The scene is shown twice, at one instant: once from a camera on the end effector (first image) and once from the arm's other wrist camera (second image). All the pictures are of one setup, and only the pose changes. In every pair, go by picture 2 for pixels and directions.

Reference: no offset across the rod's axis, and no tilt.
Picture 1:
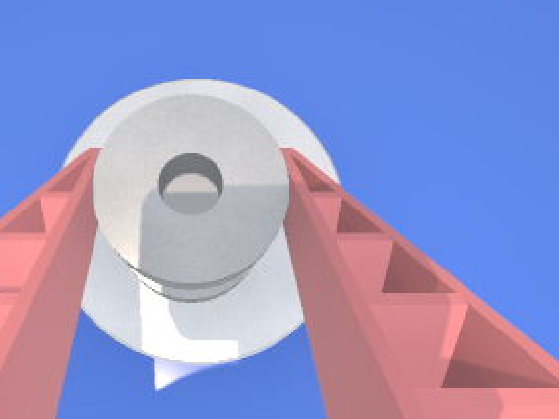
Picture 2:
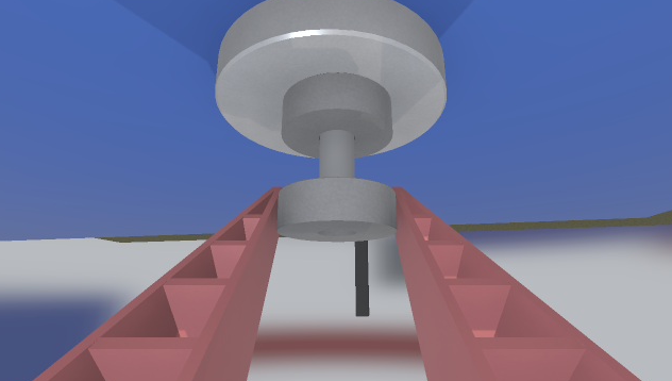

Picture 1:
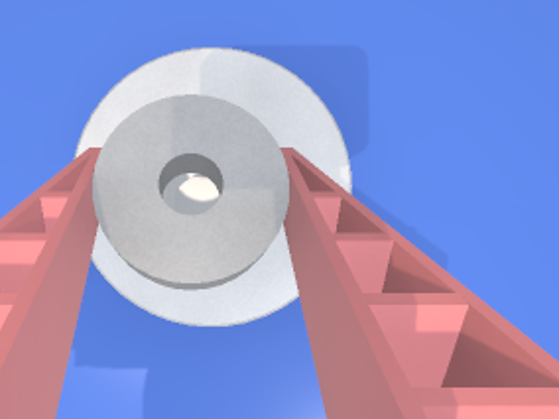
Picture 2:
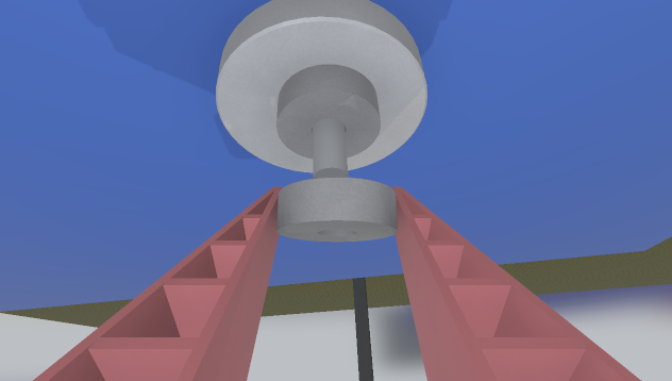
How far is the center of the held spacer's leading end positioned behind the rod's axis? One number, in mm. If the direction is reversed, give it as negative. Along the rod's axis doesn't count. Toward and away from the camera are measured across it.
0.2
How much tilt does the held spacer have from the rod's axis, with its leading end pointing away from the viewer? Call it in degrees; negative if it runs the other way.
-13
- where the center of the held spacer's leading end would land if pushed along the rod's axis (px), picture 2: [336, 177]

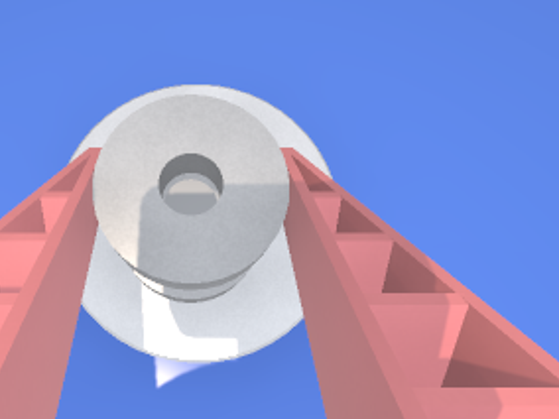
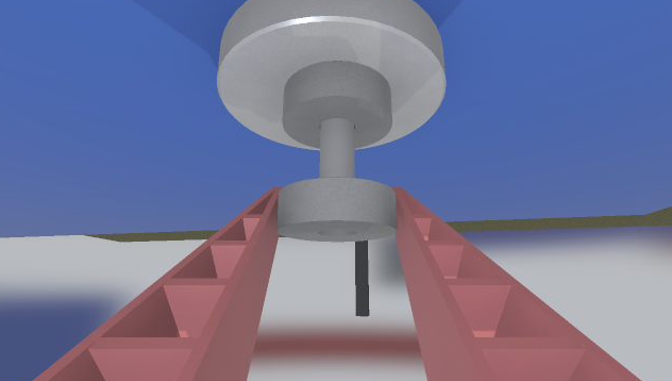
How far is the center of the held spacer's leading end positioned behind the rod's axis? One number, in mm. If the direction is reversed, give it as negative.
-0.3
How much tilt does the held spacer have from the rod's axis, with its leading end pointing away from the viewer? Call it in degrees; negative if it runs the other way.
0
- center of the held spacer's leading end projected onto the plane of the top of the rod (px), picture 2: [337, 183]

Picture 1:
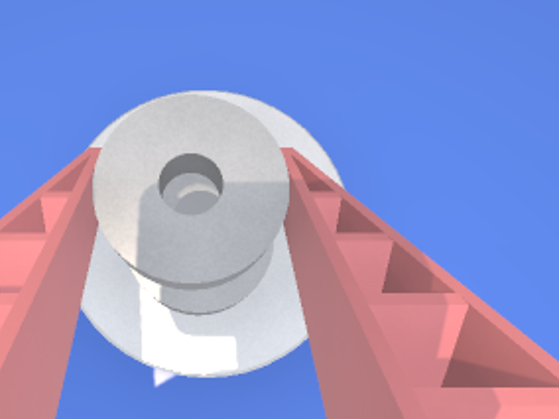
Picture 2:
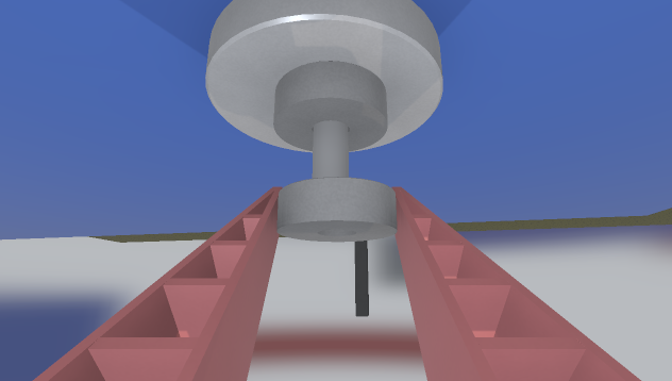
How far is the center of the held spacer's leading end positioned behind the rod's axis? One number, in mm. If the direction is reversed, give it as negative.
3.3
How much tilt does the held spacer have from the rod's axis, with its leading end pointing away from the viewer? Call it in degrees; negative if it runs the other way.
0
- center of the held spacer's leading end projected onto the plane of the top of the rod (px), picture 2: [337, 191]
